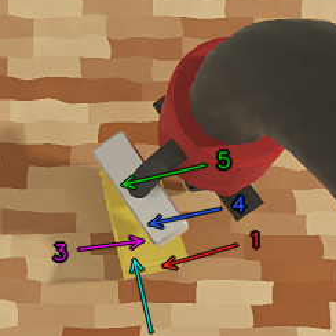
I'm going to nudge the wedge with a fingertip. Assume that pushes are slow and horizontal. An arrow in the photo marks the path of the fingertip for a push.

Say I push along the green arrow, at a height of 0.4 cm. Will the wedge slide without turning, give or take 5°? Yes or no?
No
